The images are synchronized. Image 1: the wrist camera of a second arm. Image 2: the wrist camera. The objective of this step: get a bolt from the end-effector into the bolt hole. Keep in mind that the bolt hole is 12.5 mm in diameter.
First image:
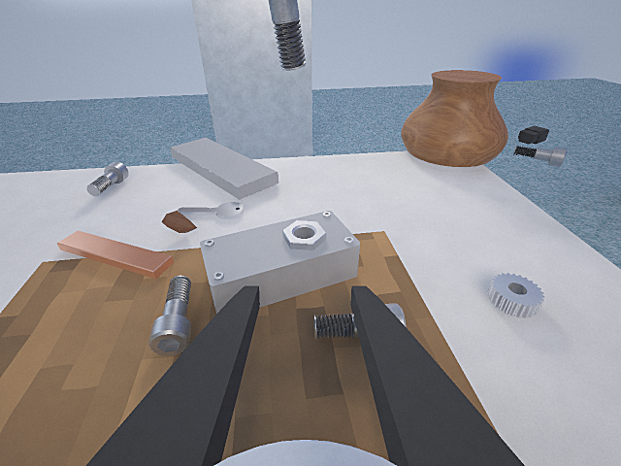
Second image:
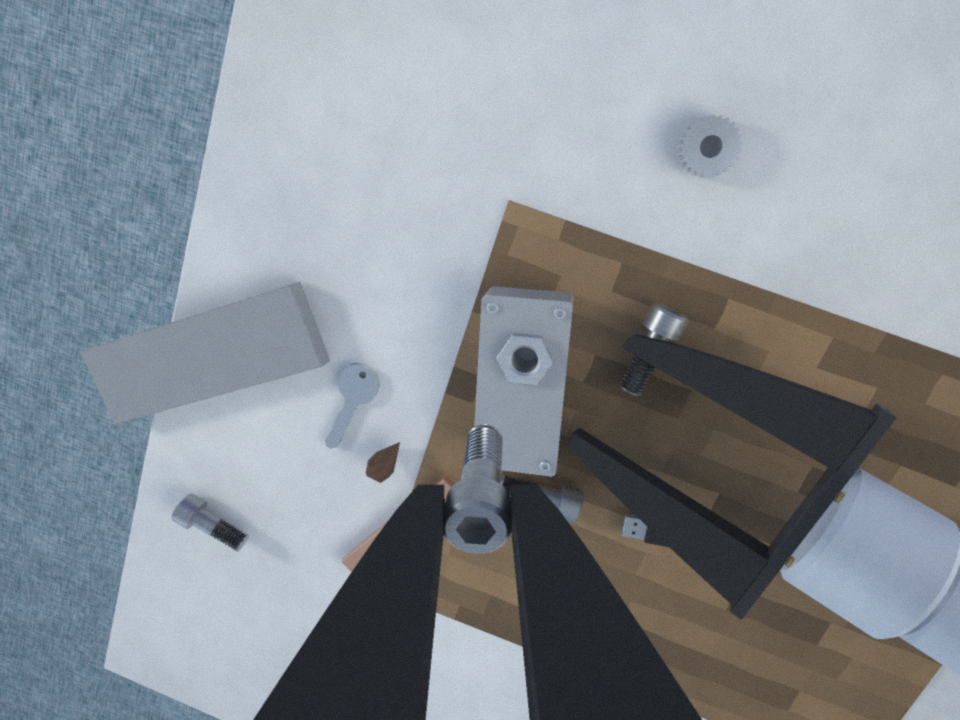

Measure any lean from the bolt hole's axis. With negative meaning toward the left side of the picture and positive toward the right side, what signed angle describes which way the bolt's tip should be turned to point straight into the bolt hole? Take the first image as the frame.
-7°

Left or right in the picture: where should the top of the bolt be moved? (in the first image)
Right
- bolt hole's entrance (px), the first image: [304, 231]
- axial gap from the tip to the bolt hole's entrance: 89.7 mm
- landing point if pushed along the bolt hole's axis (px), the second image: [514, 362]
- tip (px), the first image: [293, 66]

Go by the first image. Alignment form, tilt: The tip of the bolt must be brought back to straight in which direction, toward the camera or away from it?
The tip must be brought back 9° toward the camera.

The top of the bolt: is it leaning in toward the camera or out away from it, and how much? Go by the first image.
In toward the camera, 9 degrees
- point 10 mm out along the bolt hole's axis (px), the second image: [522, 367]
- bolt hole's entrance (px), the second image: [524, 360]

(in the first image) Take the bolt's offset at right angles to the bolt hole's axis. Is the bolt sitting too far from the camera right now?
Yes

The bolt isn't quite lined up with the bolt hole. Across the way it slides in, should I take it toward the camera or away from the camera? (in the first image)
toward
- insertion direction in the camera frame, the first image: [0.02, 0.83, 0.55]
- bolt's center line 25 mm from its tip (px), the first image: [283, 2]
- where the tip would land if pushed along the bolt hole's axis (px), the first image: [299, 227]
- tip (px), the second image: [485, 438]
